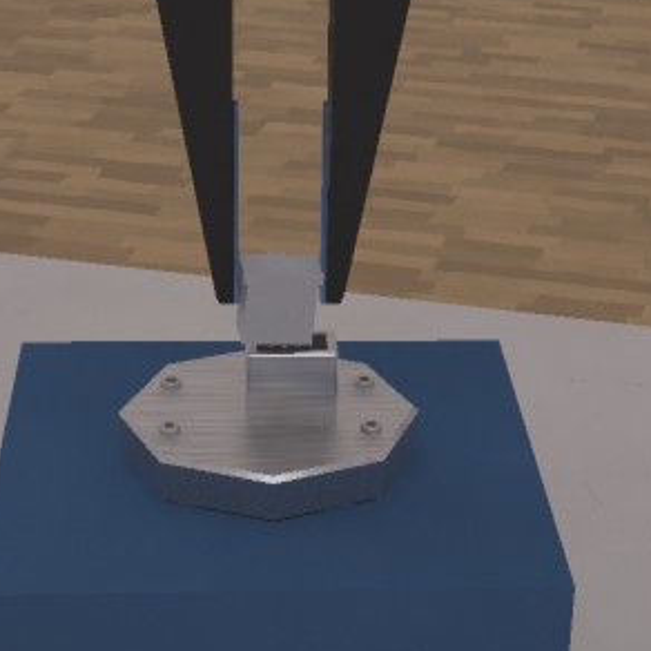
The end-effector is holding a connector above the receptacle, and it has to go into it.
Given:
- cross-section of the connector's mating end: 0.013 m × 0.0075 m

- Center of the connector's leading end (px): [273, 335]
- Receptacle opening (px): [291, 341]
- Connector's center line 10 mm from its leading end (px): [278, 287]
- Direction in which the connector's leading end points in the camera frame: [-0.12, 0.85, 0.51]
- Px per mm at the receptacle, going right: 5.4
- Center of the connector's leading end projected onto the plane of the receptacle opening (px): [273, 345]

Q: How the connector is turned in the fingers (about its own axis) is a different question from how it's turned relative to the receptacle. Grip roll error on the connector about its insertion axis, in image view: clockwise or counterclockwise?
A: counterclockwise

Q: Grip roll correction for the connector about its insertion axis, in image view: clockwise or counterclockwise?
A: clockwise

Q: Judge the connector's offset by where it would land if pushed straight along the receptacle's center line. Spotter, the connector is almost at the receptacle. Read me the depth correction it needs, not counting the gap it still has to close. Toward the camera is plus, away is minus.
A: -1.9 mm

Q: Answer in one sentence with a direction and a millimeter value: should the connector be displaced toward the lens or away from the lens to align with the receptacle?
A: It should be displaced 1.9 mm away from the lens.

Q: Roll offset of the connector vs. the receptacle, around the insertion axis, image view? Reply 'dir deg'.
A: ccw 8

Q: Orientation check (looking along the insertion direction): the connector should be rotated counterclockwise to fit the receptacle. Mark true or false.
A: False

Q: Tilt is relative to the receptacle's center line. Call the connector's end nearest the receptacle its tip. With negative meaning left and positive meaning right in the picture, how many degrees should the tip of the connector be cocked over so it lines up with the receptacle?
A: 5°

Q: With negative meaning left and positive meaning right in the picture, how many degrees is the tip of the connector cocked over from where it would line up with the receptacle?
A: -5°
